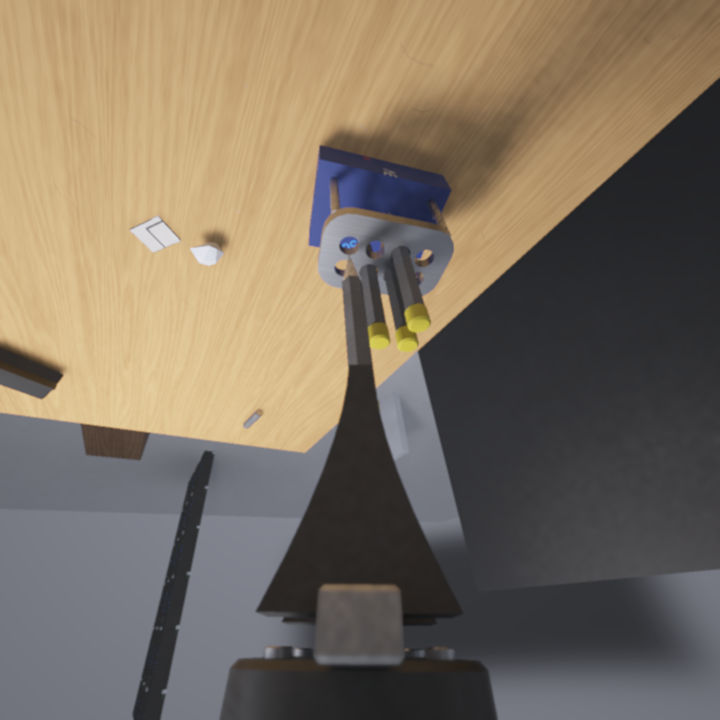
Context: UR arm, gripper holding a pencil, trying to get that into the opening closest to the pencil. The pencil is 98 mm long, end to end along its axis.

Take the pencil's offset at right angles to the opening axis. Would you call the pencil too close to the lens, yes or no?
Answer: No
